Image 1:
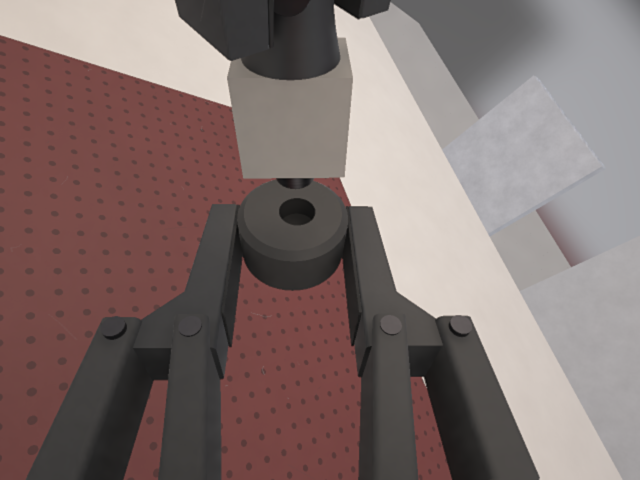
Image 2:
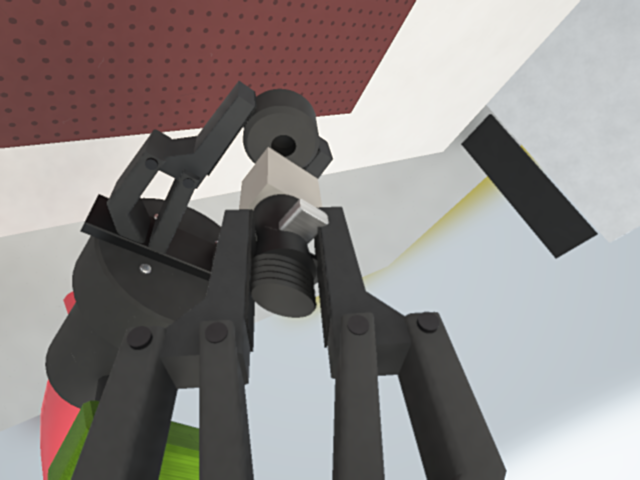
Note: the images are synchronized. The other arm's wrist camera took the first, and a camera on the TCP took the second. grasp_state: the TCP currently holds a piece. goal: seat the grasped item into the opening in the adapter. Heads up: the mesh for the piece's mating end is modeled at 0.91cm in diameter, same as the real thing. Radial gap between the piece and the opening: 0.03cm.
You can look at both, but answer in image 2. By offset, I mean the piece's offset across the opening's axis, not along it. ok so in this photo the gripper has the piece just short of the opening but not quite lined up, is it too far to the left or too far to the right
too far to the left
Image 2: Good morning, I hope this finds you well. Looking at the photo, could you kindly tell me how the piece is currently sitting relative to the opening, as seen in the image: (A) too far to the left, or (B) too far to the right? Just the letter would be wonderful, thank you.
A
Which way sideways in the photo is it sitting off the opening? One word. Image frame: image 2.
left
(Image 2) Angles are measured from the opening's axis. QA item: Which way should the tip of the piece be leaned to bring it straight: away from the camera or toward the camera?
The tip should be leaned 4° toward the camera.
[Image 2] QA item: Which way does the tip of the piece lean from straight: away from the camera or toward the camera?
The tip leans 4° away from the camera.
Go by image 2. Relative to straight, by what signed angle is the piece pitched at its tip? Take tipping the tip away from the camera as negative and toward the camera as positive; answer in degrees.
-4°
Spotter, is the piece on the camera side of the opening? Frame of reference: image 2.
No
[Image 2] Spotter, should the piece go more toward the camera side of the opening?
Yes
